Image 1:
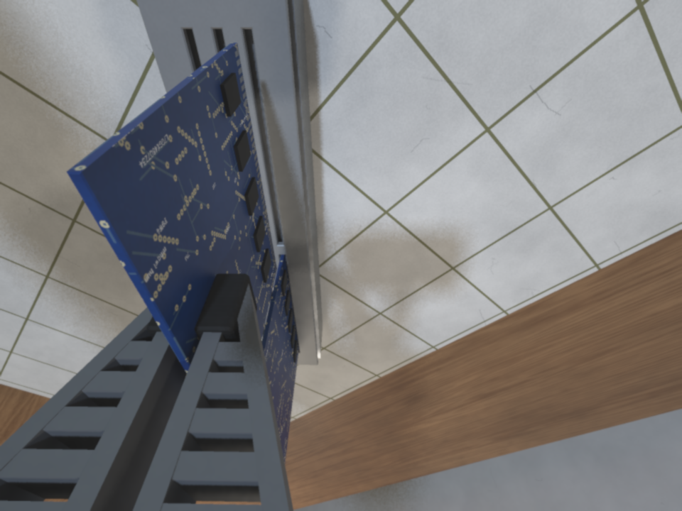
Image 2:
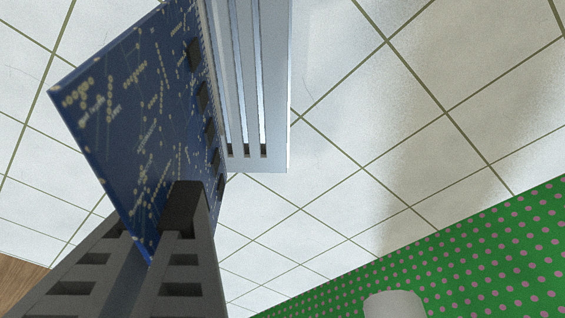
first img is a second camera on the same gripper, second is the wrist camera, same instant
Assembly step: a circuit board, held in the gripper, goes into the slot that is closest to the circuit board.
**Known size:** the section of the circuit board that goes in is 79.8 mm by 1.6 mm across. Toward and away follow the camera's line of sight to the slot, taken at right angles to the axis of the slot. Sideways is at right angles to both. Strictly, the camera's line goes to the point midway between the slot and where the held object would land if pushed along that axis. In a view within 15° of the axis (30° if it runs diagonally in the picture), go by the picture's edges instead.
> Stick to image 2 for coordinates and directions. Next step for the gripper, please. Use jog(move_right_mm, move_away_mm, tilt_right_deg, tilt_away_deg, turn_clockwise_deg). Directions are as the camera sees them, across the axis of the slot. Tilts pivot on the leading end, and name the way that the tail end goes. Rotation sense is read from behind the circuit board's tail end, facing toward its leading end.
jog(0.1, 0.2, 0, 0, 0)
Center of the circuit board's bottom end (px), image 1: (259, 181)
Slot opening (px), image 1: (267, 160)
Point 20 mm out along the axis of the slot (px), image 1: (256, 189)
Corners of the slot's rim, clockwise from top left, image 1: (242, 32), (251, 32), (283, 244), (277, 244)
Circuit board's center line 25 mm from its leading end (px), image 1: (242, 227)
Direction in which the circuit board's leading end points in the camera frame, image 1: [0.01, -0.67, 0.74]
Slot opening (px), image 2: (219, 84)
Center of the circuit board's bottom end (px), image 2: (212, 101)
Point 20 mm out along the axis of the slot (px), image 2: (210, 109)
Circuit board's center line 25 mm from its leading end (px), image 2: (197, 140)
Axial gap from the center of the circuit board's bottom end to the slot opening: 14.9 mm
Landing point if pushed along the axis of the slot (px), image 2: (219, 84)
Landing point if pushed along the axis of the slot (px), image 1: (267, 161)
